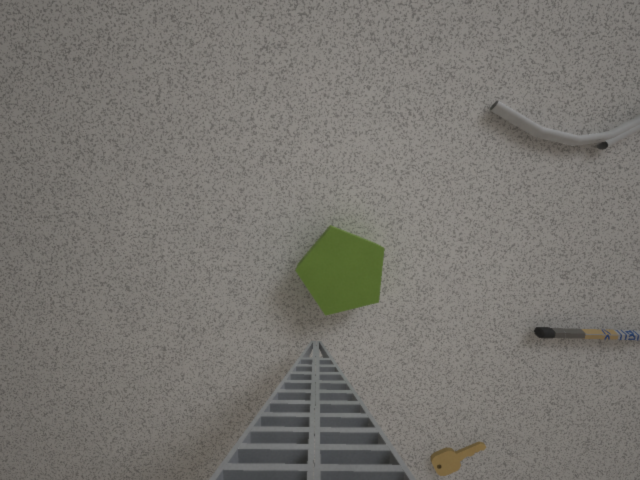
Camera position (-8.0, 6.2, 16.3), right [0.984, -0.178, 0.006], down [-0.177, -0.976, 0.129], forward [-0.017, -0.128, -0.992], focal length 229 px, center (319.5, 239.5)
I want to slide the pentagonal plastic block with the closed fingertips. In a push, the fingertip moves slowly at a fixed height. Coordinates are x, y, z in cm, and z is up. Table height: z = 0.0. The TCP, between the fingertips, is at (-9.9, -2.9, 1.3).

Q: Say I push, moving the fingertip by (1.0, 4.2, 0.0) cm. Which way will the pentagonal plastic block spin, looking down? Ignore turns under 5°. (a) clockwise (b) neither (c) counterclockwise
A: a

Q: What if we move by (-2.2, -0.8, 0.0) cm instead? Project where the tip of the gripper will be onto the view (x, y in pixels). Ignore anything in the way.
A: (287, 360)

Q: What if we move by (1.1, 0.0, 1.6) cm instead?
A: (332, 356)

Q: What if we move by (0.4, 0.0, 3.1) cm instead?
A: (321, 374)

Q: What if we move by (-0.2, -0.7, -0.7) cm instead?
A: (314, 347)

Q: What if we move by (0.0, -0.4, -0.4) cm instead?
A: (317, 346)
